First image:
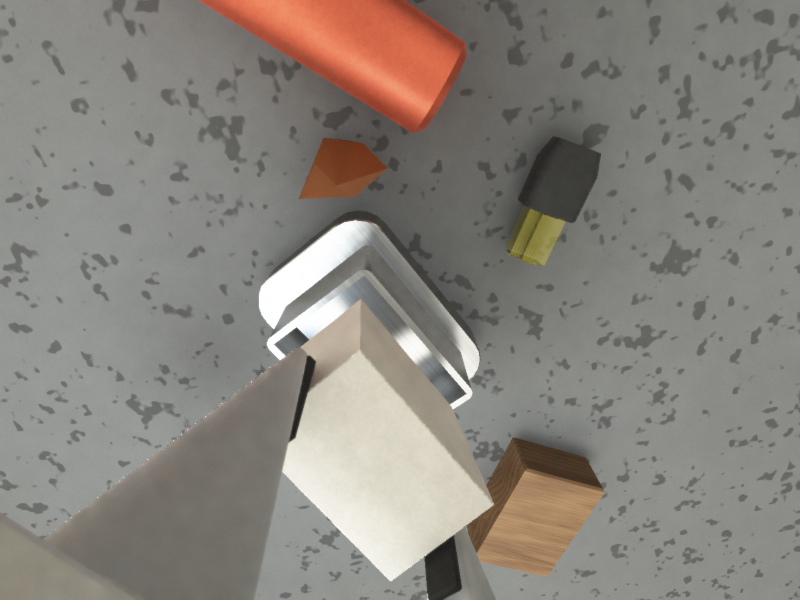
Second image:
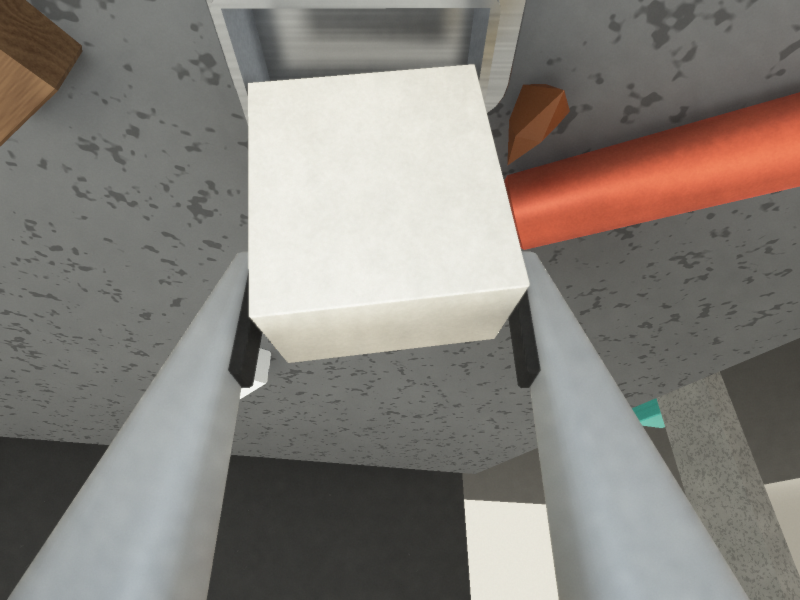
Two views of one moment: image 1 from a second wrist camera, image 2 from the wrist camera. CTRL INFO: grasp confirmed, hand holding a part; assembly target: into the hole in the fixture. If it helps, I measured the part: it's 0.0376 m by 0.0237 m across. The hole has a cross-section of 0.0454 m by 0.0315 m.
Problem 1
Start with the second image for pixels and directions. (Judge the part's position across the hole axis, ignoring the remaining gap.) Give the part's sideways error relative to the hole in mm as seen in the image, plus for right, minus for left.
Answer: +1.2 mm
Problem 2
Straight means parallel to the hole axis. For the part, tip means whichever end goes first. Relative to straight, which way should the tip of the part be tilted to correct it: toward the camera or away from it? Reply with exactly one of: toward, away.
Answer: away
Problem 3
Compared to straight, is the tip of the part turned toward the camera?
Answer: Yes
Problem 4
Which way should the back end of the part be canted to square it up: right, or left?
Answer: It should be canted left.
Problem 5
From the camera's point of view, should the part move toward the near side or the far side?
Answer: Toward the near side.
